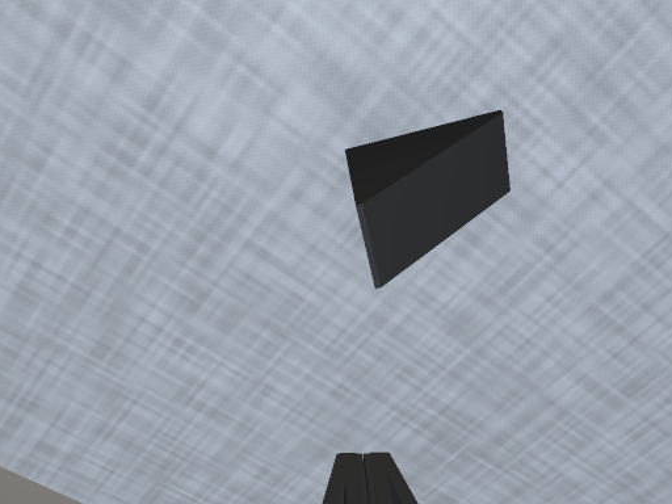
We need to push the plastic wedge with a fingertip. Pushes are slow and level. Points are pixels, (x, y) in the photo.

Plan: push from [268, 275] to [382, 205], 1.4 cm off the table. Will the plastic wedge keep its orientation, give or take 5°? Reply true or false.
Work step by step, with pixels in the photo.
In the photo, it goes mostly right.
The center of mass is at [412, 192].
The push's line passes through the center of mass.
Pushing right, through the center of mass, slides it with almost no turn.
Answer: true
